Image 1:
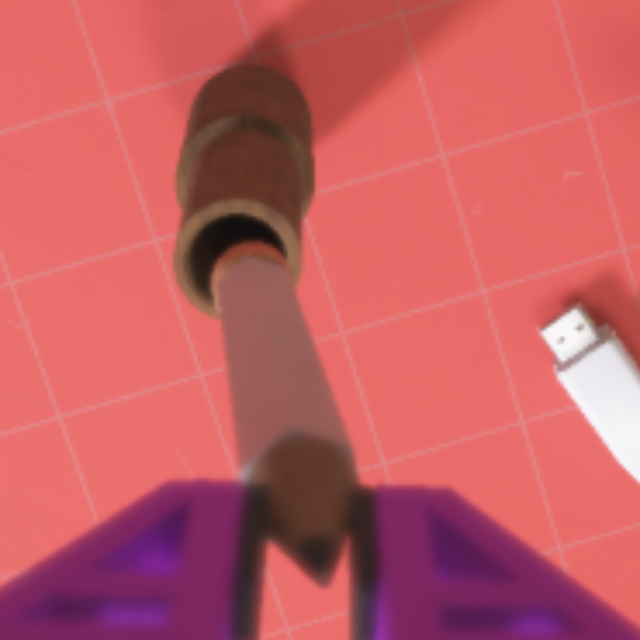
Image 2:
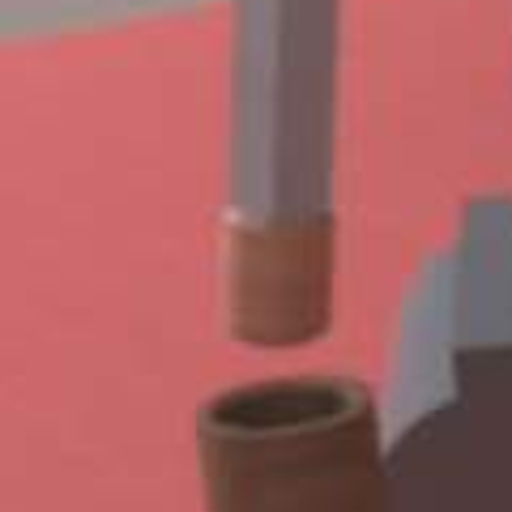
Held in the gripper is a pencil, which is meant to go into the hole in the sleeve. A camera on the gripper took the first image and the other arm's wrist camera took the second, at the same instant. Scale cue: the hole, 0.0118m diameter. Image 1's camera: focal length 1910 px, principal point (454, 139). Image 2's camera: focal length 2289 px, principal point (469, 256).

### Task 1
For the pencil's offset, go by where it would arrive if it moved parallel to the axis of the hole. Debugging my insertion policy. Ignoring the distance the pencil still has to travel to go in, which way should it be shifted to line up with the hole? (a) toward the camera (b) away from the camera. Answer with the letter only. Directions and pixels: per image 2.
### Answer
b
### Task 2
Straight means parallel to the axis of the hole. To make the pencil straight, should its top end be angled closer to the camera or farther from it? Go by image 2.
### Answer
It should be angled farther from the camera.
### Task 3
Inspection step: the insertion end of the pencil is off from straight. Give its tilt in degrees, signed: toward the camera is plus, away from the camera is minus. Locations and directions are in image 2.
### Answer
-2°
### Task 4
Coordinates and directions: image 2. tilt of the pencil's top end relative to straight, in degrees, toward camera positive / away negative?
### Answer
+2°
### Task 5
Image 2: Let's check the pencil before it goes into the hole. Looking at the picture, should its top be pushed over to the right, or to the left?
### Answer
Left
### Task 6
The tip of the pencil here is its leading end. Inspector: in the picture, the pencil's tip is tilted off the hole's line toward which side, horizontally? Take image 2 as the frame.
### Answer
Left
